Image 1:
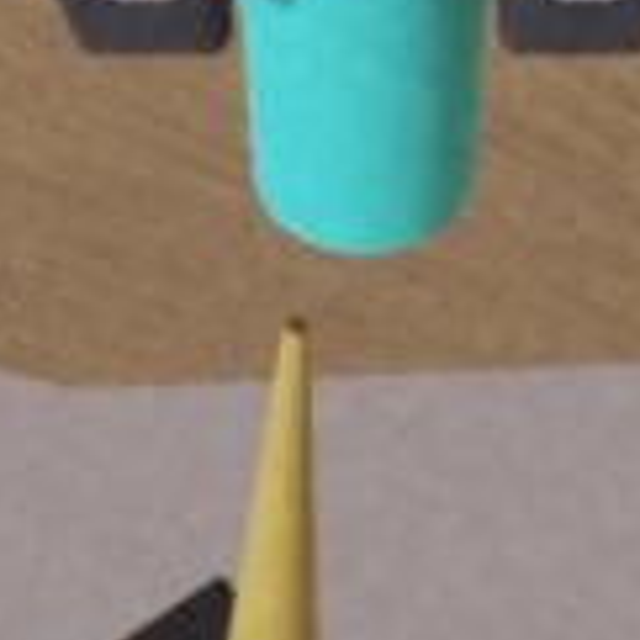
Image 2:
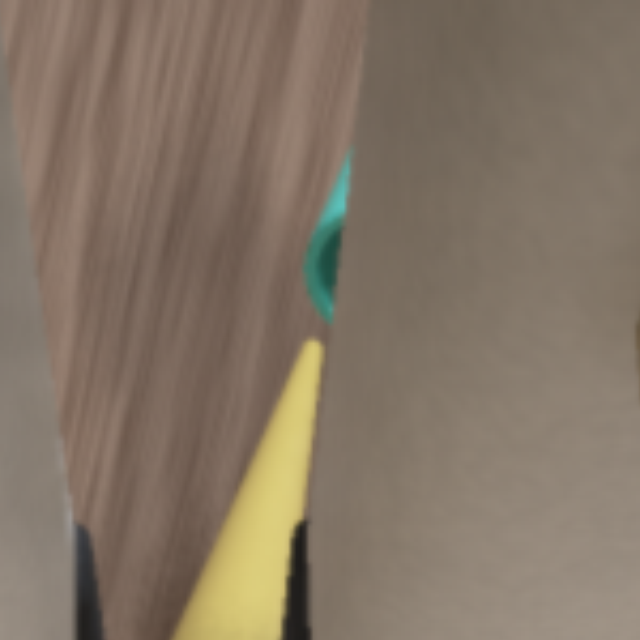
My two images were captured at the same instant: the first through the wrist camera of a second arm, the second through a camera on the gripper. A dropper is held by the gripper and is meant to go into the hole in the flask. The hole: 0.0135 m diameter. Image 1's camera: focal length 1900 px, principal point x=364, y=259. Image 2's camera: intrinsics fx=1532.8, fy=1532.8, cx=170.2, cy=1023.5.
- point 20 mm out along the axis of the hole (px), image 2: x=331, y=396
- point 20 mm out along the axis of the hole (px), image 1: x=364, y=321
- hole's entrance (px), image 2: x=376, y=279
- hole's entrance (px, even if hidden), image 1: x=364, y=167
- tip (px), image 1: x=297, y=325
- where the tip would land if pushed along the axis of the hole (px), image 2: x=361, y=230
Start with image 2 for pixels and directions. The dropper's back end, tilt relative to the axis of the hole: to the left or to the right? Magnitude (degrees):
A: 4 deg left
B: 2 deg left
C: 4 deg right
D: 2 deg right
C
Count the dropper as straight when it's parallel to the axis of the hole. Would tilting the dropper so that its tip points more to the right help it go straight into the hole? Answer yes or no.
yes
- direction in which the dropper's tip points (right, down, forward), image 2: [0.20, -0.78, 0.60]
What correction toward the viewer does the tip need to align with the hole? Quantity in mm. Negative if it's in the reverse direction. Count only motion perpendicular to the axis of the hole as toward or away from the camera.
-4.4
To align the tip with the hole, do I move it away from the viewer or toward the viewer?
away
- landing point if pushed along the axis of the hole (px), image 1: x=289, y=168
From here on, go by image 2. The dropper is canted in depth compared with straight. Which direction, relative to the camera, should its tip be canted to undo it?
Toward the camera
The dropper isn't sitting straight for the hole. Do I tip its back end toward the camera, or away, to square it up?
Away
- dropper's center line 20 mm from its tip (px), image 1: x=286, y=476
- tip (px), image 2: x=312, y=350
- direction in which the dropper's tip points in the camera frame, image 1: [0.07, -0.70, -0.71]
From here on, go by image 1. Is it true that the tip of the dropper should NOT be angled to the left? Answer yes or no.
no
